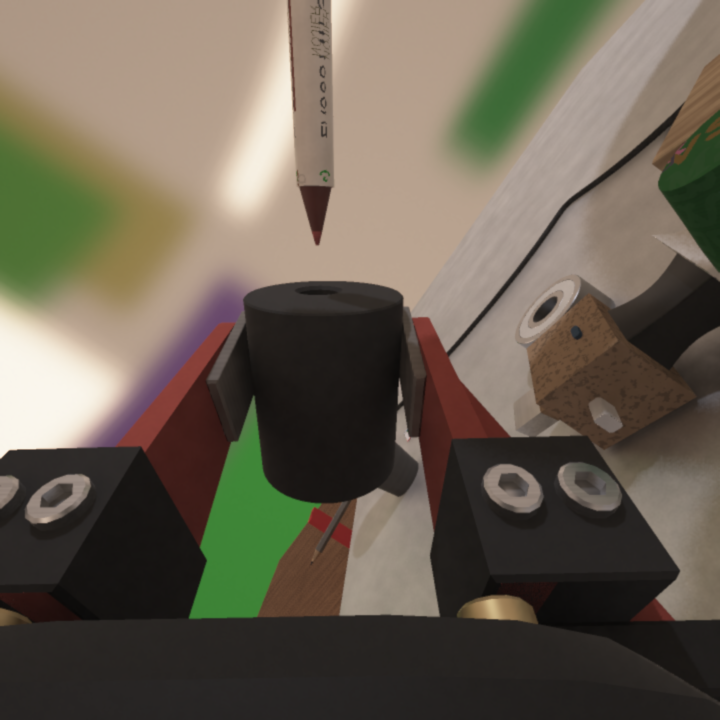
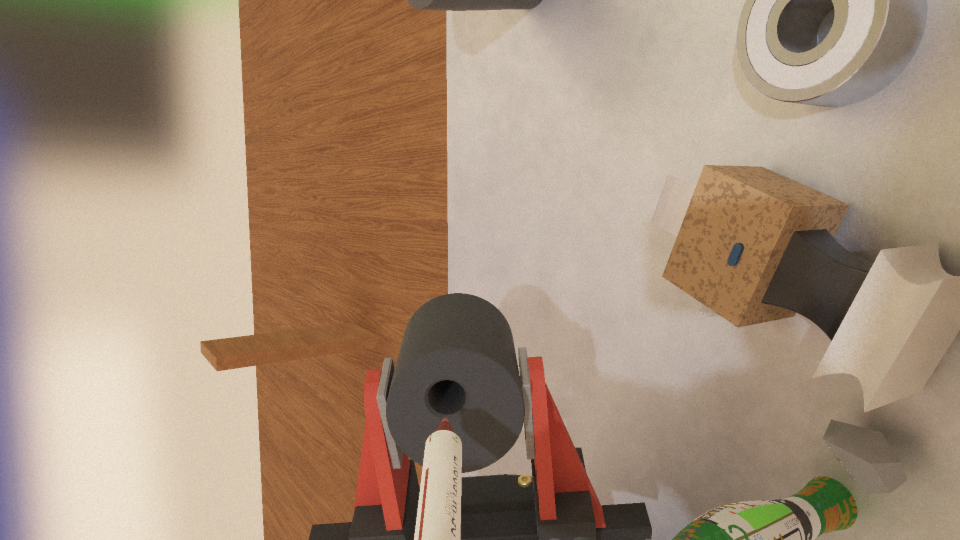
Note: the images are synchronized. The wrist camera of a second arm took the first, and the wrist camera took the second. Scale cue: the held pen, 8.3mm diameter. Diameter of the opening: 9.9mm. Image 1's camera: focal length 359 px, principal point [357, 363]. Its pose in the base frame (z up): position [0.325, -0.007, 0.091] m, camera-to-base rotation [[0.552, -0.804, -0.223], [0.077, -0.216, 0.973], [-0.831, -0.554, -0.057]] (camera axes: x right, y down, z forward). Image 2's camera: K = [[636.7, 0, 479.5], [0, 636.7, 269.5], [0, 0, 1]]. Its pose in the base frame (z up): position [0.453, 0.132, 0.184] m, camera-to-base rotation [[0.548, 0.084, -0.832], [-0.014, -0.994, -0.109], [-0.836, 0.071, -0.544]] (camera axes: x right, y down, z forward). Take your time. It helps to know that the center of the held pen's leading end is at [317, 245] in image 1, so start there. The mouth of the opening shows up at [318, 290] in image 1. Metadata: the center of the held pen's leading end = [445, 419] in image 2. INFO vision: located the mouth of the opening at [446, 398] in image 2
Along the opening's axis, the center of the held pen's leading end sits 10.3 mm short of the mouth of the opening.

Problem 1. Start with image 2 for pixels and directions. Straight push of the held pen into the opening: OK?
Yes. It's lined up and straight, so push it straight in.
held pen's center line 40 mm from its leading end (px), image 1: [309, 22]
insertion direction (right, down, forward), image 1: [-0.01, 0.92, 0.38]
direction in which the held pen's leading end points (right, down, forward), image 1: [-0.01, 0.92, 0.38]
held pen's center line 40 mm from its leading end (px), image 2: [438, 529]
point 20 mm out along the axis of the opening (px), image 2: [444, 440]
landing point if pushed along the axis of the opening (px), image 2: [446, 398]
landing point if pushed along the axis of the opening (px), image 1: [318, 290]
